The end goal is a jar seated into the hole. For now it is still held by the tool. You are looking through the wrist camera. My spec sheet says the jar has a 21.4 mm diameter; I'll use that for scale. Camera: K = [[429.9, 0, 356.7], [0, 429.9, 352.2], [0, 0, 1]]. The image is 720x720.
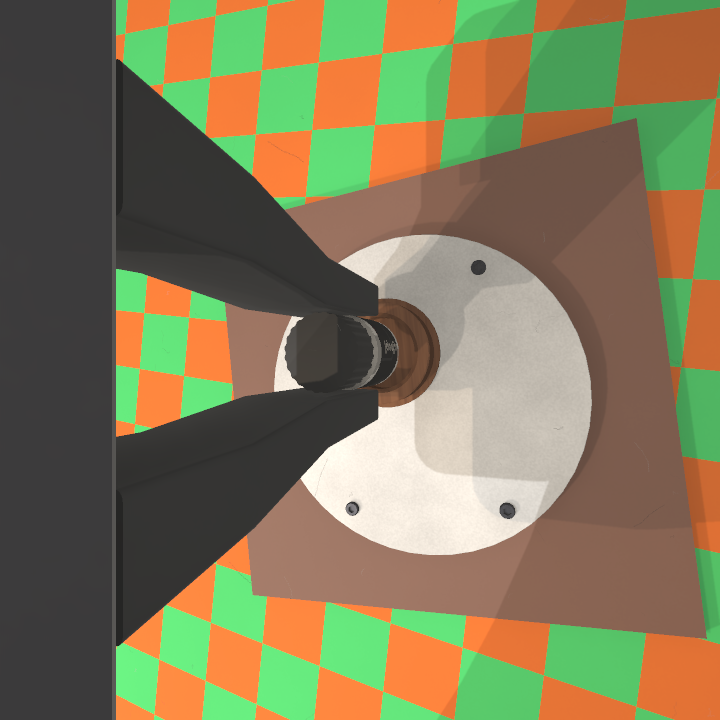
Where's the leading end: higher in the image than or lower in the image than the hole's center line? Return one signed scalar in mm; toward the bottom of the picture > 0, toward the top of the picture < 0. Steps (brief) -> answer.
Leading end at [369, 353], hole at [378, 352]
Gap along the axis ≈ 5.0 mm
Pushed straight in, it lands at [373, 352]
Its miss has a component of 0.1 px toward the bottom of the picture
Scale that way ≈ 2.92 px/mm
Offset = 0.1 / 2.92 = 0.0 mm
So: 0.0

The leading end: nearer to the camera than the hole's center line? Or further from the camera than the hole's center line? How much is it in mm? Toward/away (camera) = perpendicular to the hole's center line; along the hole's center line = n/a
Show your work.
Leading end at [369, 353], hole at [378, 352]
Gap along the axis ≈ 5.0 mm
Pushed straight in, it lands at [373, 352]
Its miss has a component of 4.4 px further from the camera
Scale that way ≈ 2.79 px/mm
Offset = 4.4 / 2.79 = 1.6 mm
So: Further, 1.6 mm

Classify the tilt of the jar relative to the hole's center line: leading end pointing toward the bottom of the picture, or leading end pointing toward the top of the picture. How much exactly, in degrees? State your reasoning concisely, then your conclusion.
Leading end at [369, 353]
30 mm back along its center line: [333, 352]
If it were straight, that would be at [333, 353]
The difference has a component of 0.4 px toward the top of the picture
At about 3.75 px/mm, that's 0.4 / 3.75 = 0.1 mm
Its tail end leans asin(0.1 / 30) = 0° that way
So: 0 degrees

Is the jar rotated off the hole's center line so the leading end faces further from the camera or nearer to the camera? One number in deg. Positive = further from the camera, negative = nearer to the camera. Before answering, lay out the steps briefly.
If it were straight, the jar would be seen about 19° from end-on
It's seen about 19° from end-on
Its tail end leans 19 - 19 = 0°
So: 0
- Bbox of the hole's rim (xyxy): [344, 316, 413, 389]
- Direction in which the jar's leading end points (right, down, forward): [0.35, 0.00, 0.94]
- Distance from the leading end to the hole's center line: 1.6 mm
